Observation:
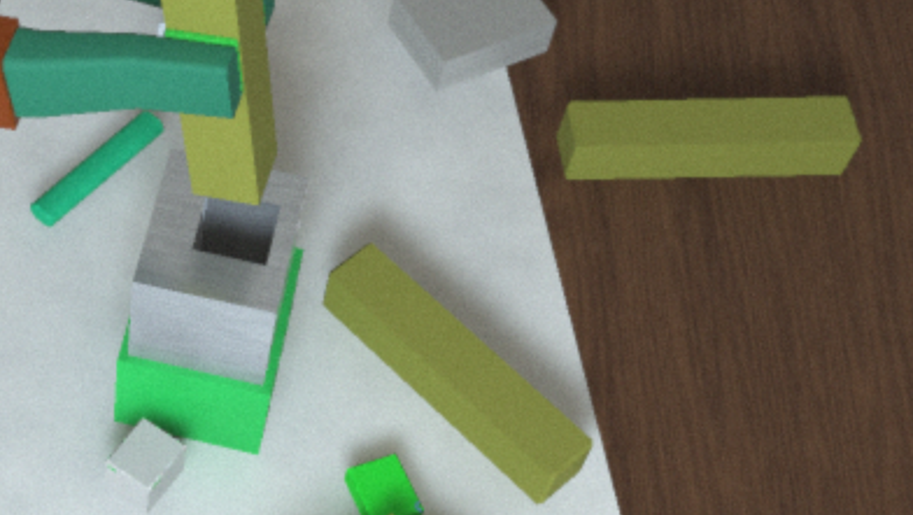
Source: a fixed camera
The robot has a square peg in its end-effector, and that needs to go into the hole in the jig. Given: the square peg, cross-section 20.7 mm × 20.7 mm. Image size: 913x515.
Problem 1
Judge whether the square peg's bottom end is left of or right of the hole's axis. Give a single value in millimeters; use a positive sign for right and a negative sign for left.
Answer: -3
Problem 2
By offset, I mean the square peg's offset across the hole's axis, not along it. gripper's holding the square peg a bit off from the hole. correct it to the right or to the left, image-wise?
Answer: to the right
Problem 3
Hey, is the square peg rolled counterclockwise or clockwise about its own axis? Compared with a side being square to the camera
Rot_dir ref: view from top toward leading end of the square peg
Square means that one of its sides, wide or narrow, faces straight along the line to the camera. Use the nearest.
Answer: Clockwise
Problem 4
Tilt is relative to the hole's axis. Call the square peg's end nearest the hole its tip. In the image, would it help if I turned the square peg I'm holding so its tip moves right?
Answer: No
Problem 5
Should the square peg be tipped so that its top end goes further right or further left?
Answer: right
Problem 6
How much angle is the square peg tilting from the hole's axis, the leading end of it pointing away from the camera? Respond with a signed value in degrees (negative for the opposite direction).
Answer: -0.8
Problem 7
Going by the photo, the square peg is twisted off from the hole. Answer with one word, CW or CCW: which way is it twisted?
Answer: CW
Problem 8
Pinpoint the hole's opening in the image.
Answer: [236, 227]
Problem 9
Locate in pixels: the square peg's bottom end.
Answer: [235, 175]
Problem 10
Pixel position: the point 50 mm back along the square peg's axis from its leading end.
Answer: [221, 66]
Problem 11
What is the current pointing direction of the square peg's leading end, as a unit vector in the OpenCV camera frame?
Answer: [0.17, 0.59, 0.79]
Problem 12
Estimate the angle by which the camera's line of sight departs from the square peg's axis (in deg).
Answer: 38.2°
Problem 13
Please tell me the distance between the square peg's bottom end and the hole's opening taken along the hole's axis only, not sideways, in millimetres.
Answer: 27 mm
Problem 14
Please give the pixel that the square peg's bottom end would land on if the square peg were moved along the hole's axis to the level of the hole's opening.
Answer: [228, 225]
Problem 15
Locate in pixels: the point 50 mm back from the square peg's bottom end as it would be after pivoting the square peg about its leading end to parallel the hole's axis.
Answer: [249, 70]
